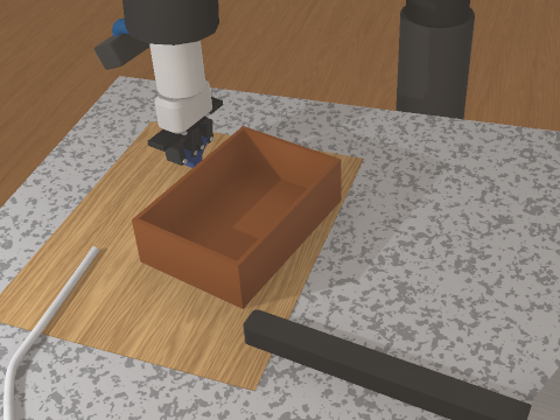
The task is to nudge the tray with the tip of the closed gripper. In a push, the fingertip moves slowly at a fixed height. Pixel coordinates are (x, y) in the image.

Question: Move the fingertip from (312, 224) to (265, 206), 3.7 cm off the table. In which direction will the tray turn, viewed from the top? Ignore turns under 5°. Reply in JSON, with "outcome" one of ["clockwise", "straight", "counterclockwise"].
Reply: {"outcome": "straight"}
